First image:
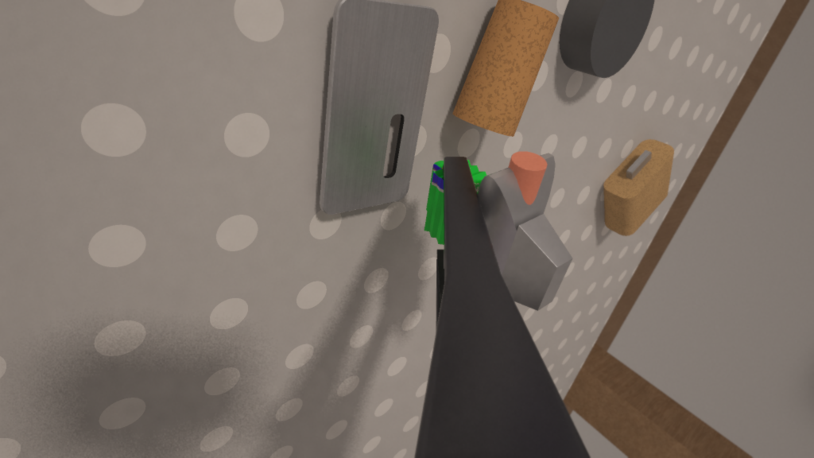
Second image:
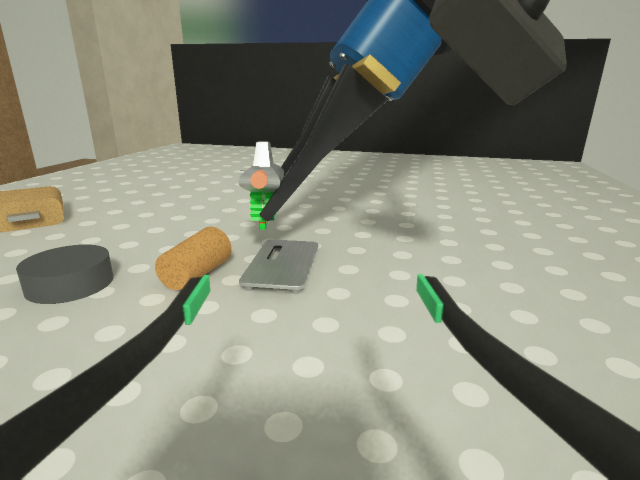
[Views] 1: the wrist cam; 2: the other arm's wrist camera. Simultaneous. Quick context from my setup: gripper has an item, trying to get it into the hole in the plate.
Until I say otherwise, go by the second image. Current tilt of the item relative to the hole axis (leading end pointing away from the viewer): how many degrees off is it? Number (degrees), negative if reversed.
-6
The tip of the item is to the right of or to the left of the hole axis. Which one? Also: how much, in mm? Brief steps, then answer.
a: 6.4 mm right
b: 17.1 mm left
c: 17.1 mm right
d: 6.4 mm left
Leading end at [264, 225], hole at [274, 252]
Gap along the axis ≈ 14.5 mm
Pushed straight in, it lands at [265, 245]
Its miss has a component of 9.5 px to the left
Scale that way ≈ 1.49 px/mm
Offset = 9.5 / 1.49 = 6.4 mm
So: d
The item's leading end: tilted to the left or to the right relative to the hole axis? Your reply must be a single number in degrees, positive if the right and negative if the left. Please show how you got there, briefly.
Leading end at [264, 225]
50 mm back along its center line: [263, 150]
If it were straight, that would be at [260, 151]
The difference has a component of 2.7 px to the right
At about 1.58 px/mm, that's 2.7 / 1.58 = 1.7 mm
Its tail end leans asin(1.7 / 50) = 2° that way, so its leading end points to the left
So: -2
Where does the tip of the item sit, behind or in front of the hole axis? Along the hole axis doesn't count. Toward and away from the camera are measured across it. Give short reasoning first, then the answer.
The second image: leading end at [264, 225], hole at [274, 252]
The first image: leading end at [434, 186], hole at [393, 147]
Let g be the gap along the axis, d the offset away from the second image's camera, and s the offset to the right in the second image
s ≈ -6.4 mm
In the second image it looks 18.1 mm out along the axis: 0.92 g + 0.39 d + 0.01 s = 18.1
In the first image it looks 4.5 mm across the axis (down is positive): 0.72 d + 0.69 s = 4.5
Solving: g = 14.5 mm, d = 12.4 mm
So: behind
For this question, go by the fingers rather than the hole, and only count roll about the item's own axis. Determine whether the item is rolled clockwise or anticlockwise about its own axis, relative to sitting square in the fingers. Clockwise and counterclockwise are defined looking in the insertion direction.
clockwise
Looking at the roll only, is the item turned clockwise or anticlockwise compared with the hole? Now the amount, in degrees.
anticlockwise, 10°
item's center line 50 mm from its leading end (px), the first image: [540, 274]
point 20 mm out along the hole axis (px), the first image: [430, 169]
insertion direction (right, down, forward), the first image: [-0.62, -0.48, 0.63]
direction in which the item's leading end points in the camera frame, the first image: [-0.59, -0.57, 0.57]
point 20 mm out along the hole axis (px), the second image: [273, 223]
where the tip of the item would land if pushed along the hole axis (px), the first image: [408, 170]
